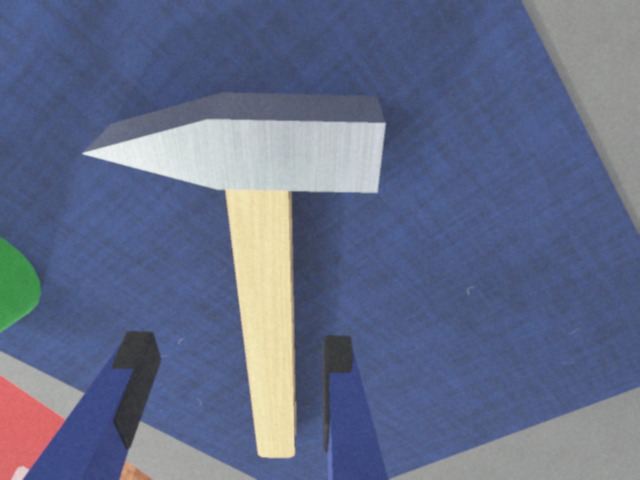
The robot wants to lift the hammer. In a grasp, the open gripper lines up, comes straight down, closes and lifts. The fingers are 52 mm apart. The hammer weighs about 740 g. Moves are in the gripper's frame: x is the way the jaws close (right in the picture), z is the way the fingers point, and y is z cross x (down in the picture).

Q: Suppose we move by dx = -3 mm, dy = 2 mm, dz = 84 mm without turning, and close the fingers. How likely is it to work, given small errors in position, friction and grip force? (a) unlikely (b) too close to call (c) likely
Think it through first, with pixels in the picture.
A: Open fingertips: [206, 206] and [316, 209]
Their height above the table: 13 mm
Way in: clear.
The fingers overlap it by 9 mm from their tips.
Width at the pads: 26 mm
Once gripped, the pads press on it head-on.
Weight: about 740 g
Center of mass: [266, 173], 19 mm horizontally from the middle of where it's gripped
The pads can hold that.
Answer: c
